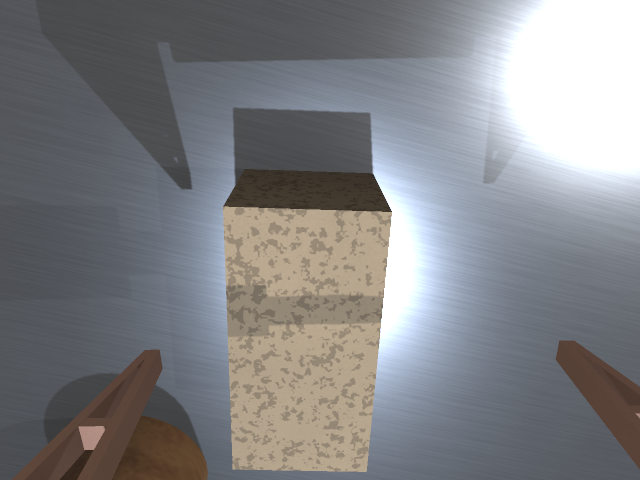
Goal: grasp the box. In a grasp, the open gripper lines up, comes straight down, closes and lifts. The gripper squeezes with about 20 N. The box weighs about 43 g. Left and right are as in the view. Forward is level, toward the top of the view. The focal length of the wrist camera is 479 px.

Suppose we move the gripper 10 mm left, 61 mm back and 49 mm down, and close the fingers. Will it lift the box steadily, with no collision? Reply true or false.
false
